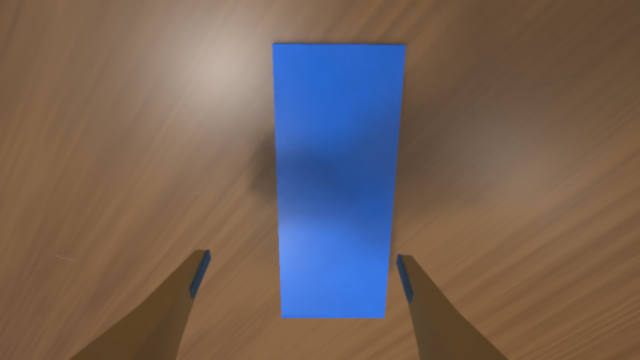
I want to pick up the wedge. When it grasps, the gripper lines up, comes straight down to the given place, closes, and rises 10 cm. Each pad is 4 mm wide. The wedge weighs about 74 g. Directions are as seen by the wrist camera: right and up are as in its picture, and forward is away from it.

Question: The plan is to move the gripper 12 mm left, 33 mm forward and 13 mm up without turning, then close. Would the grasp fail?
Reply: Yes.

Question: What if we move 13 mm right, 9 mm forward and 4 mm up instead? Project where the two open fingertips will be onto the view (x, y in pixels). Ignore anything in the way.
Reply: (251, 238) and (424, 242)

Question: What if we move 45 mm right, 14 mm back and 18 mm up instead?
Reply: (338, 207) and (548, 212)
